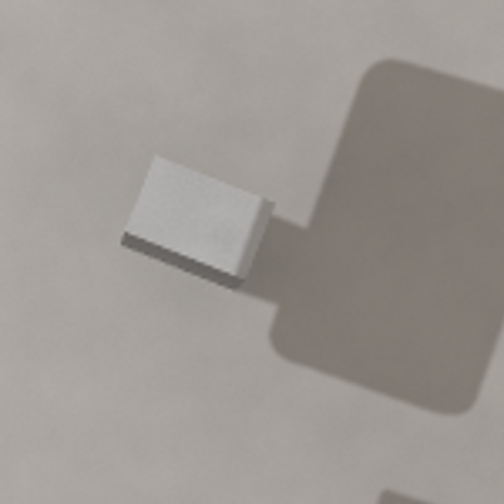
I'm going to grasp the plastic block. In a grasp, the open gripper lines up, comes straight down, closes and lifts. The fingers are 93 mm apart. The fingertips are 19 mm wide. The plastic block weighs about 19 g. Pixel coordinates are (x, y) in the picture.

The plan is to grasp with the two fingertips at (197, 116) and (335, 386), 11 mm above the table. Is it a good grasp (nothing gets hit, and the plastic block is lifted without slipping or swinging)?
No.
